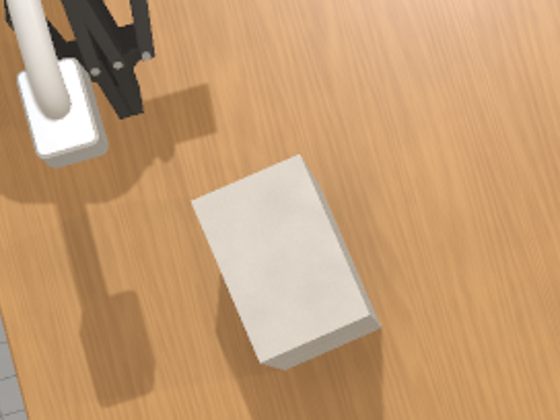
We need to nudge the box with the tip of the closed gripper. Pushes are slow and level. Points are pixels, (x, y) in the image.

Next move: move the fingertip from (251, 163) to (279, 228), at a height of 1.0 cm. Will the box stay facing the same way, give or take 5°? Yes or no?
Yes
